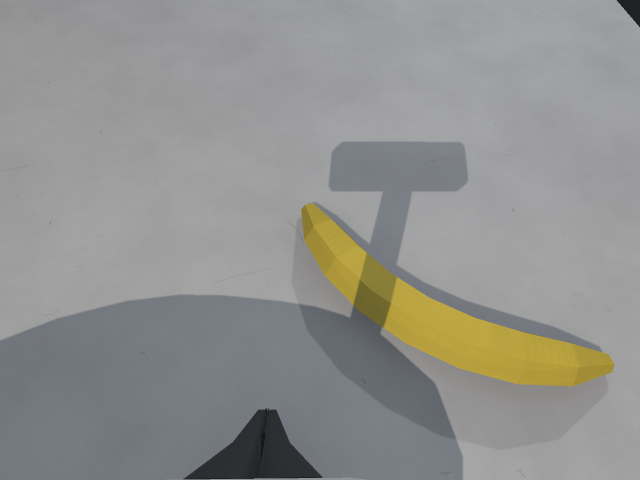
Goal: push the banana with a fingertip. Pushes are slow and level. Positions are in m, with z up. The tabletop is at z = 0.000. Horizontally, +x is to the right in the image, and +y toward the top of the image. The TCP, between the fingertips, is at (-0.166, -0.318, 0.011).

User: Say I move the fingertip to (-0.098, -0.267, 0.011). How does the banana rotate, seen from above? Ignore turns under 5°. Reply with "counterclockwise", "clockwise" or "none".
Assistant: none

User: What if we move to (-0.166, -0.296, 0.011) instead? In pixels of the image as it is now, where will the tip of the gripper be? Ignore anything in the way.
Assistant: (271, 370)

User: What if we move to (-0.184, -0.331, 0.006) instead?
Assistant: (219, 465)

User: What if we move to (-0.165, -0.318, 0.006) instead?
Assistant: (271, 428)

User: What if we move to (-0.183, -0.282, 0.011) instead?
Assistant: (235, 339)
